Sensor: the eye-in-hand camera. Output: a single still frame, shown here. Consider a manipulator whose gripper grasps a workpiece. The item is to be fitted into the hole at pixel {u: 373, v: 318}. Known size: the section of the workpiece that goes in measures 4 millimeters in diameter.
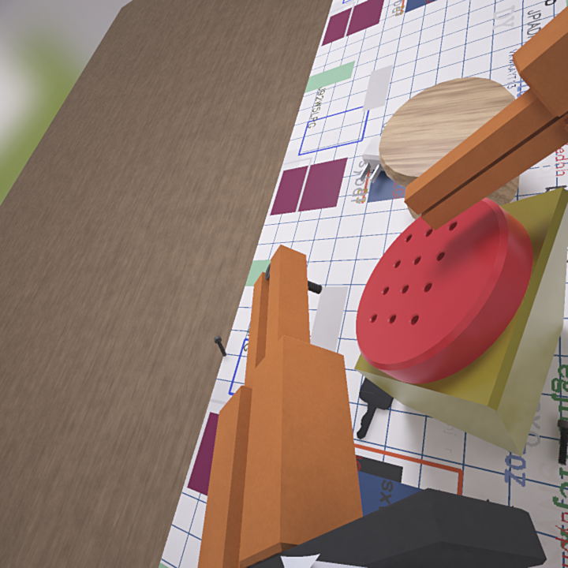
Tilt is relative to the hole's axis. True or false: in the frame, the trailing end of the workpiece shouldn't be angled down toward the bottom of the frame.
True

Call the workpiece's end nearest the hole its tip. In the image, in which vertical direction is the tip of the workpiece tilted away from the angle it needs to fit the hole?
Up

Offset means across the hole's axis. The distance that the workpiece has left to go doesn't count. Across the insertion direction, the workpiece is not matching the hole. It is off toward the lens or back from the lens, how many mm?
Toward the lens, 18.2 mm.

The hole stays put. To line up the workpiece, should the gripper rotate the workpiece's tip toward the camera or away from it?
Rotate the tip 4° toward the camera.

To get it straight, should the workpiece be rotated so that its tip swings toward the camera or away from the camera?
Toward the camera

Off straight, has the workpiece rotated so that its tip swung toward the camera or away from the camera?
Away from the camera

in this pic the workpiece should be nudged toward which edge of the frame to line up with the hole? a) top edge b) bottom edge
a

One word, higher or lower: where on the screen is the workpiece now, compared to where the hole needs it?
lower
